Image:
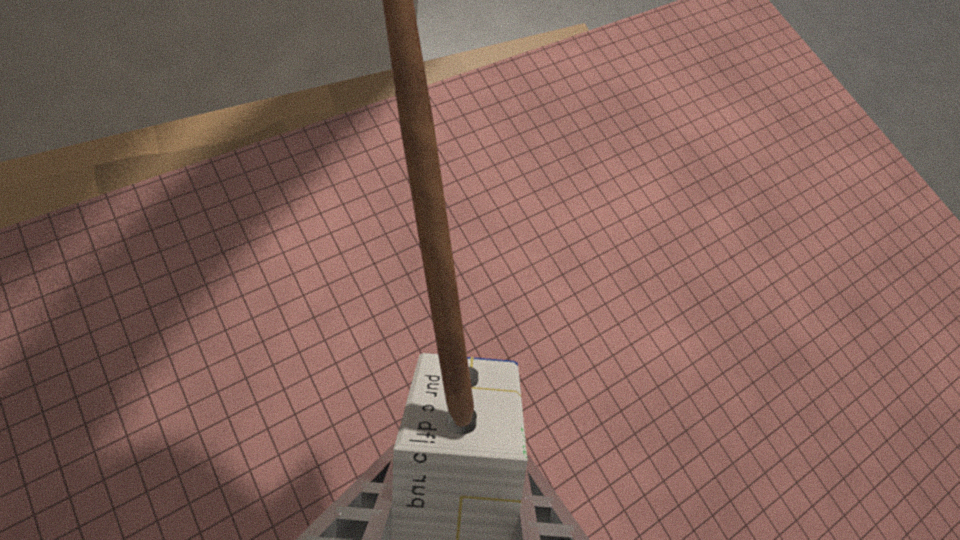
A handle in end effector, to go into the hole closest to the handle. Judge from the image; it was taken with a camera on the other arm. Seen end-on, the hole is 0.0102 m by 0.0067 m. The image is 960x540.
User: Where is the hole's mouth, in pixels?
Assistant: [461, 419]

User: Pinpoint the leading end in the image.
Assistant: [462, 418]

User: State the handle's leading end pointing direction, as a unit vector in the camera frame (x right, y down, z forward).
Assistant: [0.11, 0.93, 0.34]

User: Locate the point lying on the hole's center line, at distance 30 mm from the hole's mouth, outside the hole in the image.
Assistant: [471, 297]

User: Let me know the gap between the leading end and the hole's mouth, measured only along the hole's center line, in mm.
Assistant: 2.6 mm

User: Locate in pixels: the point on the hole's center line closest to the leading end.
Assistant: [462, 409]

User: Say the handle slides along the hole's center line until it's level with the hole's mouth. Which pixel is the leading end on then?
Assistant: [461, 428]

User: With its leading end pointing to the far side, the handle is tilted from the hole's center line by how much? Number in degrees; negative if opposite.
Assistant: 0

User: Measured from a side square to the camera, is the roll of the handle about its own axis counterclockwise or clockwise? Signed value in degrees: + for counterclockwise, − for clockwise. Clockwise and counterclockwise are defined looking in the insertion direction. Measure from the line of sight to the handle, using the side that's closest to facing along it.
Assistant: +4

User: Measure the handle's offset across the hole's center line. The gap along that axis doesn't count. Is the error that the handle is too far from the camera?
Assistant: No

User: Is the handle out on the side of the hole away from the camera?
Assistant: No

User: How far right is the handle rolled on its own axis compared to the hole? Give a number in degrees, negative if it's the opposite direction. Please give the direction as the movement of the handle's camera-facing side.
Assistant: +13

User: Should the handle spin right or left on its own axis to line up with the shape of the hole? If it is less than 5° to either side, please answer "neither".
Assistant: left

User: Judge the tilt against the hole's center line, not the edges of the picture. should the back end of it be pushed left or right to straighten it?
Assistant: right

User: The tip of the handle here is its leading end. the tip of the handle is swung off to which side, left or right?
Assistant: right
